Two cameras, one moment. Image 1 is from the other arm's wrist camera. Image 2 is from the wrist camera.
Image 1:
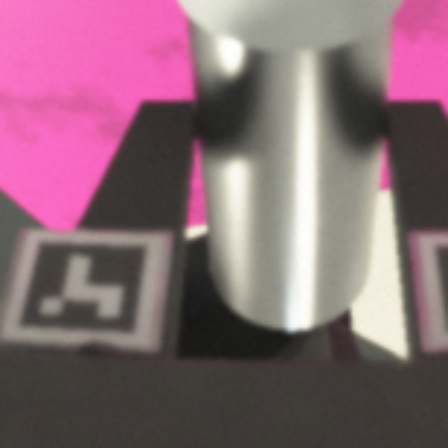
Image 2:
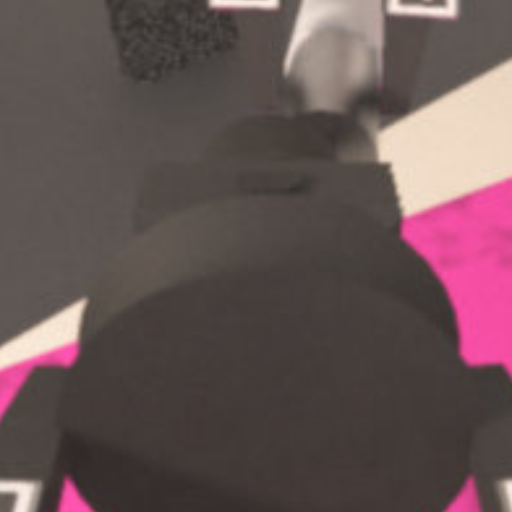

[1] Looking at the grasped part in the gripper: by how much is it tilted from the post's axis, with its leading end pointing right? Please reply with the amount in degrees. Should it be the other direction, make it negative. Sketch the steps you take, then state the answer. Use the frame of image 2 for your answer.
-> Leading end at (268, 182)
50 mm back along its center line: (268, 327)
If it were straight, that would be at (234, 328)
The difference has a component of 34.1 px right
At about 6.31 px/mm, that's 34.1 / 6.31 = 5.4 mm
Its tail end leans asin(5.4 / 50) = 6° that way, so its leading end points left
Final answer: -6
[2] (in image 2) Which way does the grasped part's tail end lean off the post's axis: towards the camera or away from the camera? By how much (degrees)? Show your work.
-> Leading end at (268, 182)
50 mm back along its center line: (268, 327)
If it were straight, that would be at (234, 328)
The difference has a component of 5.5 px towards the camera
At about 4.99 px/mm, that's 5.5 / 4.99 = 1.1 mm
Its tail end leans asin(1.1 / 50) = 1° that way, so its leading end points away from the camera
Final answer: Towards, 1 degree
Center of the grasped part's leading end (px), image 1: (226, 302)
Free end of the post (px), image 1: (290, 259)
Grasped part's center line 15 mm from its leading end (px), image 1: (240, 346)
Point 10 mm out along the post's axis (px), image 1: (290, 293)
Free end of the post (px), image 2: (322, 162)
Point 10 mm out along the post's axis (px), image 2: (319, 183)
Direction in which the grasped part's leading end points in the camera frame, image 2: [-0.02, -0.52, 0.85]
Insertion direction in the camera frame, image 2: [0.09, -0.53, 0.85]
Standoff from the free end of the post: 12.0 mm
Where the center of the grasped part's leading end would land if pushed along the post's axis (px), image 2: (274, 157)
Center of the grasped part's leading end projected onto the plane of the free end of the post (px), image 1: (222, 262)
